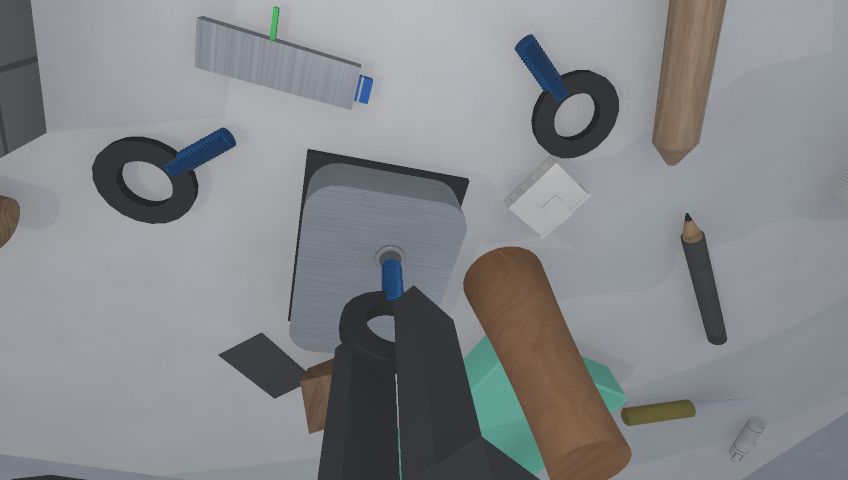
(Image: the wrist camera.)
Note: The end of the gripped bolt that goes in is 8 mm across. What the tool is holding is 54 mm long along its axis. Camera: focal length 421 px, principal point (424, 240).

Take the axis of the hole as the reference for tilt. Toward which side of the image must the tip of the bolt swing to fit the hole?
Left

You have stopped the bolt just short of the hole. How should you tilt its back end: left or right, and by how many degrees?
Right, 2°

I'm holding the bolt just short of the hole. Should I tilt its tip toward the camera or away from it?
Toward the camera.

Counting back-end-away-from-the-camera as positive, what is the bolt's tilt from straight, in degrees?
-6 degrees
